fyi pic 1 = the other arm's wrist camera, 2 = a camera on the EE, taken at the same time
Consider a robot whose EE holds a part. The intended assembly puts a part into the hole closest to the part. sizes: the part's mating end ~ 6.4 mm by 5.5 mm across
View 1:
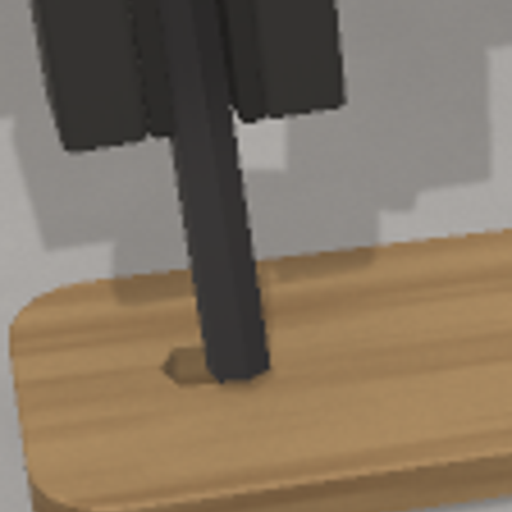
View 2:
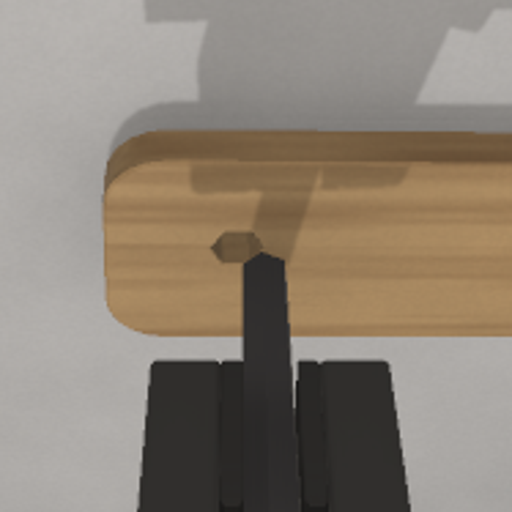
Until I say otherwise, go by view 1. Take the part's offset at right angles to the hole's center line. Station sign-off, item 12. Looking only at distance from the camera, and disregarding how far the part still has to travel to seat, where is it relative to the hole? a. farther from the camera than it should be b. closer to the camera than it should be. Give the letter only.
b
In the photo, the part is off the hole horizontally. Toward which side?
The right side
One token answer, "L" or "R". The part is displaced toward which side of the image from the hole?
R
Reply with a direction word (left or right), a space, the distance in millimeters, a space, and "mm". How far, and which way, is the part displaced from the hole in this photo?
right 4.1 mm
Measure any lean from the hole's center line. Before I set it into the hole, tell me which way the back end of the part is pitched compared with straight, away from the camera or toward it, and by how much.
Away from the camera by 17°
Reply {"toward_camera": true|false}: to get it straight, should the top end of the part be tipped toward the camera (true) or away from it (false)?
{"toward_camera": true}
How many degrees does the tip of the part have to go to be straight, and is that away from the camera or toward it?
17°, away from the camera
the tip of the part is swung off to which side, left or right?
right
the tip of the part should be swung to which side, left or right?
left
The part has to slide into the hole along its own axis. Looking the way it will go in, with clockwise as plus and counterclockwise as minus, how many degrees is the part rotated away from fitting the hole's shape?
+20°
